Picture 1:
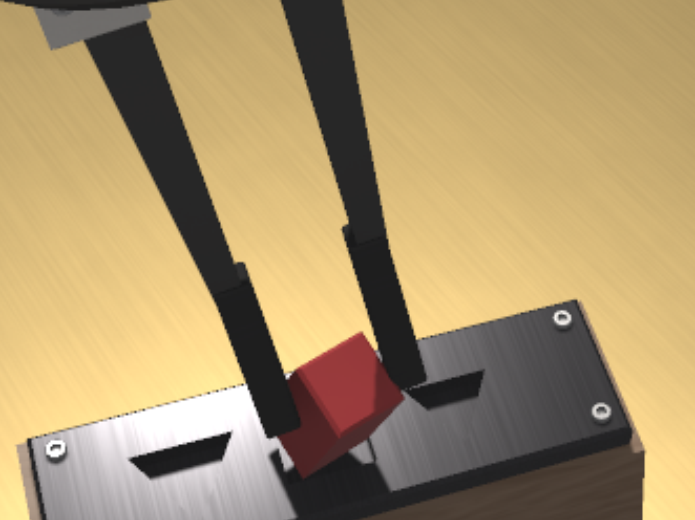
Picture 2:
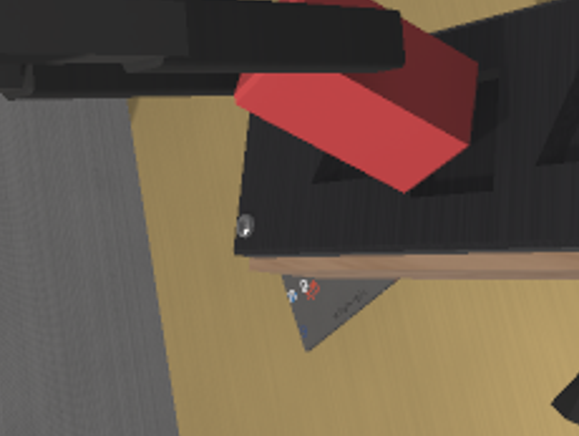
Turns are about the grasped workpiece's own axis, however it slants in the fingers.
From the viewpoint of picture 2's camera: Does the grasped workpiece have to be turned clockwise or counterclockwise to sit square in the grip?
clockwise
